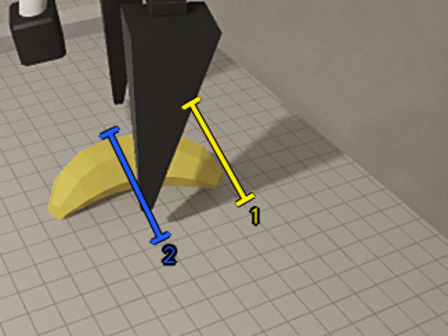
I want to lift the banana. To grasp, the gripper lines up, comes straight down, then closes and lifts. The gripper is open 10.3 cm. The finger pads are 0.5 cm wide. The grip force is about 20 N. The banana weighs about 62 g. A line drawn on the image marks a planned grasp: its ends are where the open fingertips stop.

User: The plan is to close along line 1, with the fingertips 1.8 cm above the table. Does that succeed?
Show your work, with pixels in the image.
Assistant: Open fingertips: (191, 103) and (245, 199)
Way in: clear.
Between the pads: nothing. They close 0.3 cm to the side of it.
Answer: No.
